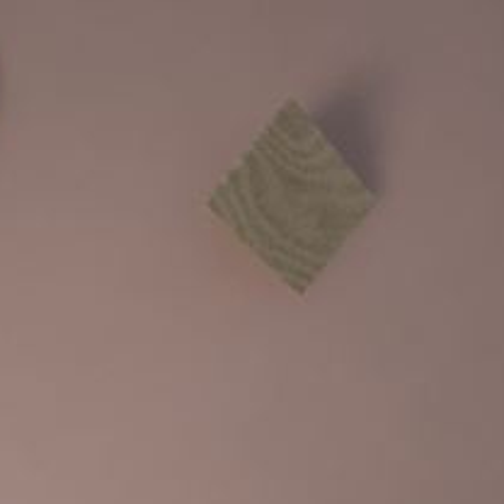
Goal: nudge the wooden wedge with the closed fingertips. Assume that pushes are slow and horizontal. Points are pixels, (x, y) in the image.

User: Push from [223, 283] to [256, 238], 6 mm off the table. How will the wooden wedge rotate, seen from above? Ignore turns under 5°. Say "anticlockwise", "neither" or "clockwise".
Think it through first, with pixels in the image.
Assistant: In the image, it goes mostly up.
The center of mass is at [281, 195]. Projected to the push's height, it's at [281, 200].
The push's line passes through the center of mass.
Pushing up, through the center of mass, slides it with almost no turn.
Answer: neither
